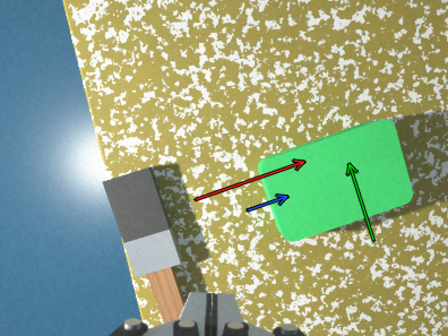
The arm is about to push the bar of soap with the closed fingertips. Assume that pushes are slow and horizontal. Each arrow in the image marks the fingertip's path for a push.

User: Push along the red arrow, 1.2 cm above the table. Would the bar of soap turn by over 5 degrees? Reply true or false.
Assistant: true
